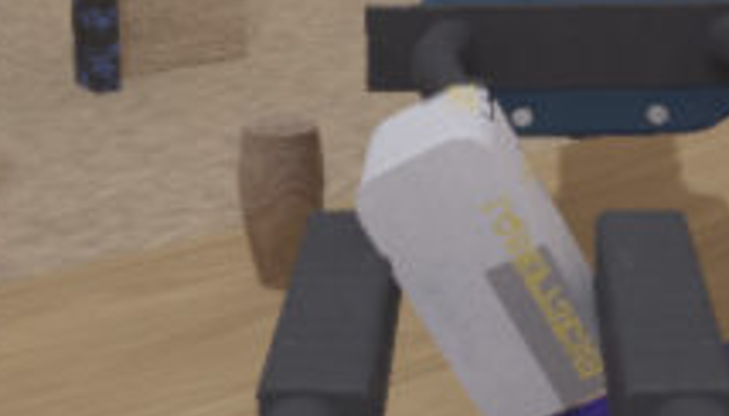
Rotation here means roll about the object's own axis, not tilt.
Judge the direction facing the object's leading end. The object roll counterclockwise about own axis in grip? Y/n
No
